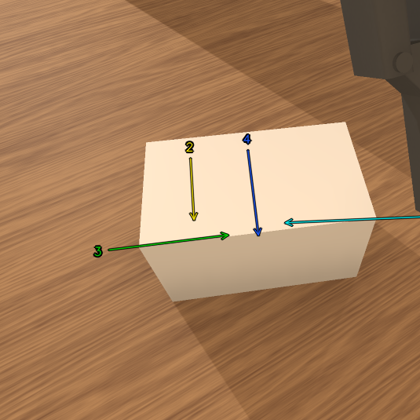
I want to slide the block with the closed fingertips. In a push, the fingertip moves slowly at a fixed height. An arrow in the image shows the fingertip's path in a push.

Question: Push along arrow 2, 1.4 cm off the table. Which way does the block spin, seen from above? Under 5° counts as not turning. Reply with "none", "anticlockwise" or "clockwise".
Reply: anticlockwise
